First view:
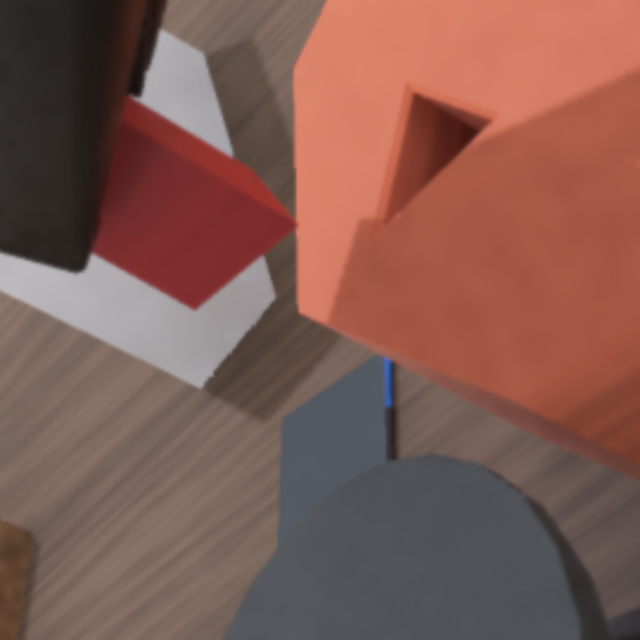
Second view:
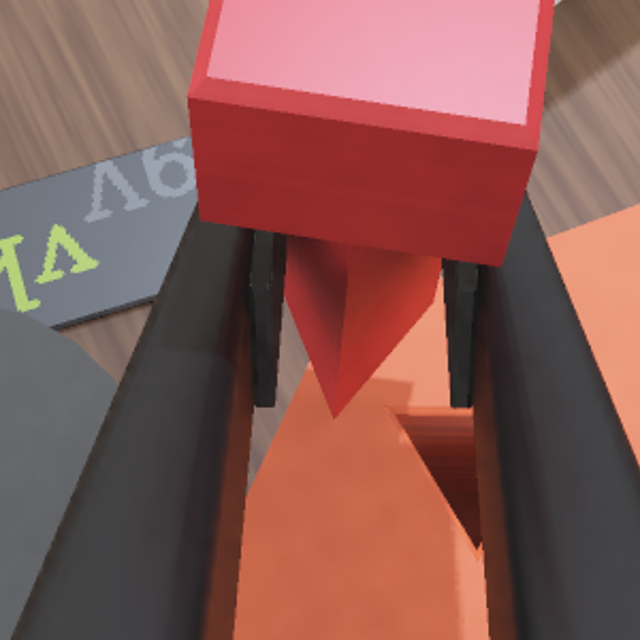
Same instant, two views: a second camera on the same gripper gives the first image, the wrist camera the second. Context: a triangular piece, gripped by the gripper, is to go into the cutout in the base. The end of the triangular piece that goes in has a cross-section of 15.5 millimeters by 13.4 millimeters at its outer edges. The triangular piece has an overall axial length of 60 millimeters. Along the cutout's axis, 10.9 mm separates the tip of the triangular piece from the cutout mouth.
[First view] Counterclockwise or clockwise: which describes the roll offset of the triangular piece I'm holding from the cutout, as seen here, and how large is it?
Clockwise, 8°.
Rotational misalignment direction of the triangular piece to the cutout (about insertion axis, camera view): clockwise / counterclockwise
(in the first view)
clockwise
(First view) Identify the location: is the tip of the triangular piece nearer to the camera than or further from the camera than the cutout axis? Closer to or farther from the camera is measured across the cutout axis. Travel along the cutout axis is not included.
further
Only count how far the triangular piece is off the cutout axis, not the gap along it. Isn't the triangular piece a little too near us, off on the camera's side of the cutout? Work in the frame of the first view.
No
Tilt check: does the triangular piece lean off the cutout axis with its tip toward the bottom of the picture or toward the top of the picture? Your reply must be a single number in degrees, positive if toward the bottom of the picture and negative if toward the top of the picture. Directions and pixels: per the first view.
2
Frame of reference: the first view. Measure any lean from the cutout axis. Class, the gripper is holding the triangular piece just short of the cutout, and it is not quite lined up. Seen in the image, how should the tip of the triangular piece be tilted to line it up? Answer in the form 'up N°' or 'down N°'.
up 2°
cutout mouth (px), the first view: (423, 145)
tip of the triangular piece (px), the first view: (247, 234)
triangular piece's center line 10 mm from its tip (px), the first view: (161, 184)
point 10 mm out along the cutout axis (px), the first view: (341, 97)
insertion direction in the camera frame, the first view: [0.84, 0.46, 0.31]
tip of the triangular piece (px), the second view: (348, 332)
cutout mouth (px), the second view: (474, 457)
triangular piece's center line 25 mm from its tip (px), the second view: (360, 218)
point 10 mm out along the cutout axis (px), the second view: (483, 425)
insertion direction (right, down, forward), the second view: [0.00, 0.45, 0.89]
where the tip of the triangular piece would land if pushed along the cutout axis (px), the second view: (347, 372)
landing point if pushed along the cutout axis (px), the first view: (338, 282)
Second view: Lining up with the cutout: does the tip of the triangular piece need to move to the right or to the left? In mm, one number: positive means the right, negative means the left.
13.8
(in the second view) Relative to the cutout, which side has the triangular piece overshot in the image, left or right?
Left
